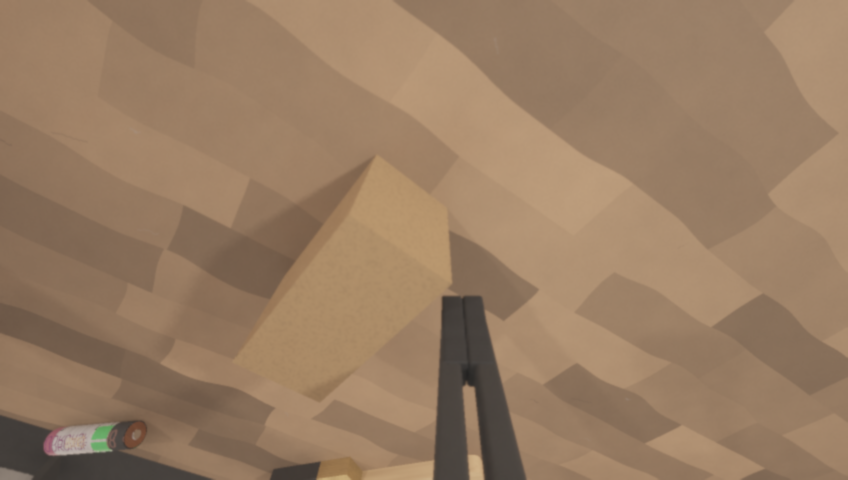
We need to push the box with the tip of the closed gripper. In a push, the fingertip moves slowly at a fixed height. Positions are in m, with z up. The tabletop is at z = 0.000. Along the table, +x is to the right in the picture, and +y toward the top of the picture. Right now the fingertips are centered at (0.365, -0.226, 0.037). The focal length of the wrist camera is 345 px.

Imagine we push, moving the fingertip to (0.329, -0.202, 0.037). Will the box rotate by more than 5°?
Yes.

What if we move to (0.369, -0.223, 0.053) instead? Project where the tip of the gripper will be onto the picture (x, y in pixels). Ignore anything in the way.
(477, 331)

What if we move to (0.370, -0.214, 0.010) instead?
(471, 244)
